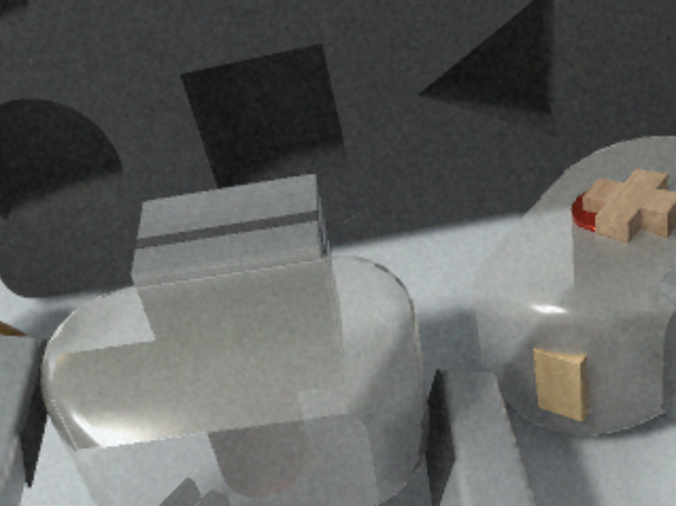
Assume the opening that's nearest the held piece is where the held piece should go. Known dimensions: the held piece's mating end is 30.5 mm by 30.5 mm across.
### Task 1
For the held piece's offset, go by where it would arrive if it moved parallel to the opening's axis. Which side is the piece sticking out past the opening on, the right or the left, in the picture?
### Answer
left
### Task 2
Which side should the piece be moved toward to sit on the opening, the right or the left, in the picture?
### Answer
right
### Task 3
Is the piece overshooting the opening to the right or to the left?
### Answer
left
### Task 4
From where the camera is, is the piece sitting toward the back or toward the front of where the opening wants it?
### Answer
back
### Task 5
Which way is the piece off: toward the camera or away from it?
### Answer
Away from the camera, 0.8 mm.
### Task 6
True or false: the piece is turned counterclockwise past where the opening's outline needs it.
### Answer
False
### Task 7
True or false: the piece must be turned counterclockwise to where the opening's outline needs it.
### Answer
True
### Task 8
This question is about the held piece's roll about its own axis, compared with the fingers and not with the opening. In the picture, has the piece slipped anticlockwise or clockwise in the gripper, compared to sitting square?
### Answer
anticlockwise
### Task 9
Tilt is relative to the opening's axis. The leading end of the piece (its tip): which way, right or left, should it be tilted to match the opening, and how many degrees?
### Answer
Right, 2.0°
